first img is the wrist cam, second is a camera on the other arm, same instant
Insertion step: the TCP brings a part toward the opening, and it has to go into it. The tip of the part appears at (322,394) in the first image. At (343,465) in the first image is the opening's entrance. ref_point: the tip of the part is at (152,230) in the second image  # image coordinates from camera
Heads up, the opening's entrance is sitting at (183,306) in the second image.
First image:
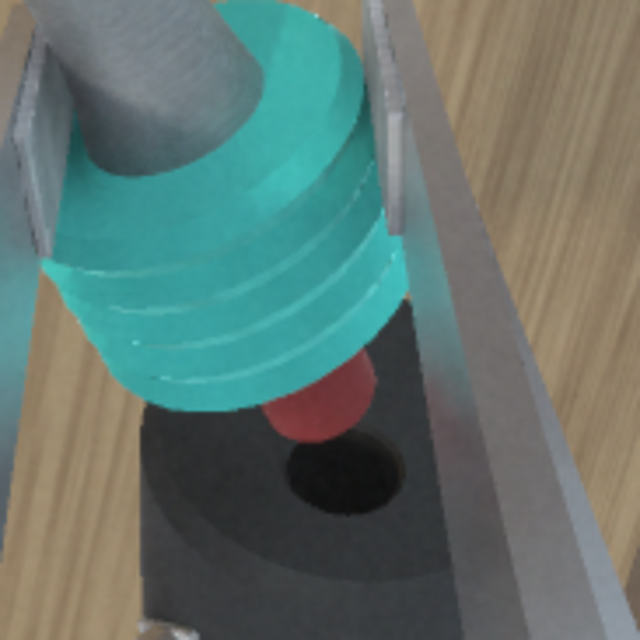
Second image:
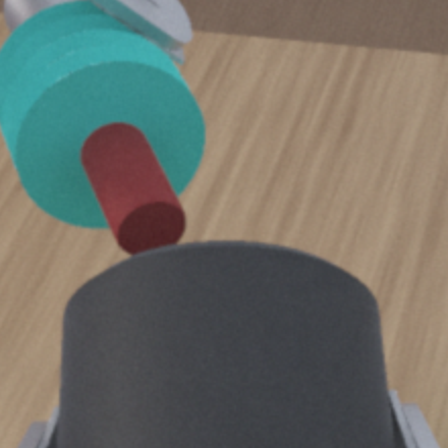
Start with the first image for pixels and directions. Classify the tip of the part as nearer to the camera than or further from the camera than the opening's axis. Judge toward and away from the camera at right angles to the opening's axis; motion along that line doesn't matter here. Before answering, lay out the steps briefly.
The first image: tip at (322,394), opening at (343,465)
The second image: tip at (152,230), opening at (183,306)
Let g be the gap along the axis, d the offset away from the first image's camera, and s the offset to the right in the first image
s ≈ -3.0 mm
In the first image it looks 6.6 mm out along the axis: 0.68 g + 0.73 d + 0.01 s = 6.6
In the second image it looks 11.8 mm out along the axis: 0.88 g - 0.27 d + 0.38 s = 11.8
Solving: g = 13.6 mm, d = -3.6 mm
Final answer: nearer

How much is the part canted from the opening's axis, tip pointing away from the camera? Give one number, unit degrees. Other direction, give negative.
8

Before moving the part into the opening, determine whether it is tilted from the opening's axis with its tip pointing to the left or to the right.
right

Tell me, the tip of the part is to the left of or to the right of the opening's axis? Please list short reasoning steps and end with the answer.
Tip at (322,394), opening at (343,465)
Gap along the axis ≈ 13.5 mm
Pushed straight in, it lands at (313,487)
Its miss has a component of 27.3 px to the left
Scale that way ≈ 9.2 px/mm
Offset = 27.3 / 9.2 = 3.0 mm
Final answer: left

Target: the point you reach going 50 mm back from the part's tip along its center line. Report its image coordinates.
(123,10)

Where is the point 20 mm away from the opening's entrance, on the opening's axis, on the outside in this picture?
(357,326)

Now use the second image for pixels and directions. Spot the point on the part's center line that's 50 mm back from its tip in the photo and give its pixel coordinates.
(66,52)

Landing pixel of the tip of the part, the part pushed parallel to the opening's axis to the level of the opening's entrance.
(152,307)

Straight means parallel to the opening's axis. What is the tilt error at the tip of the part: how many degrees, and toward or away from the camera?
14° toward the camera

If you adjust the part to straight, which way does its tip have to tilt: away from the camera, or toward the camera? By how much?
Away from the camera, 14 degrees
